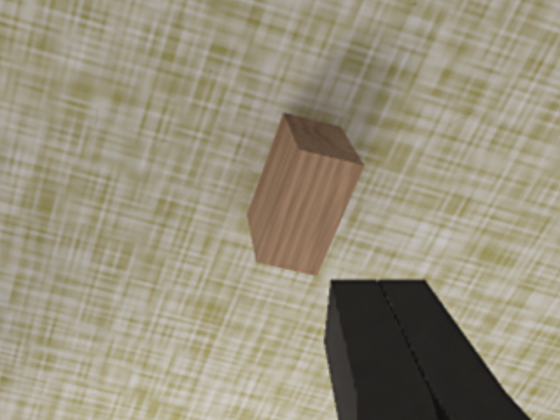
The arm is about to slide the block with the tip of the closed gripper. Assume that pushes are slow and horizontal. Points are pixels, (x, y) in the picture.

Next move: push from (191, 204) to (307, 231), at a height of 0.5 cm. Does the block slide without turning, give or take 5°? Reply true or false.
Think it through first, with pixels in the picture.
In the picture, it goes mostly right.
The center of mass is at (299, 192). Projected to the push's height, it's at (294, 177).
The push's line passes below the center of mass.
Pushing right, below the center of mass, turns it counterclockwise.
Answer: false
